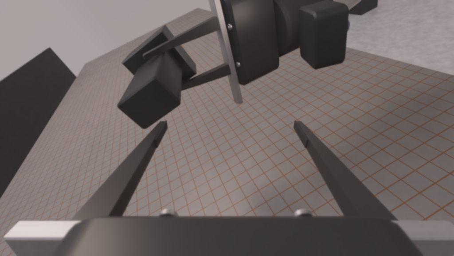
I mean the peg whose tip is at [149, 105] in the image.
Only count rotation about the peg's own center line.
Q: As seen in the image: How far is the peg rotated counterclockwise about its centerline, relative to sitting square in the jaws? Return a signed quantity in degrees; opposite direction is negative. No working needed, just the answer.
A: 20
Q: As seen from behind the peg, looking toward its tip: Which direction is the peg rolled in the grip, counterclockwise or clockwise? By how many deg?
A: 20° clockwise
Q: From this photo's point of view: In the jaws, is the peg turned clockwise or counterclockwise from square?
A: Counterclockwise
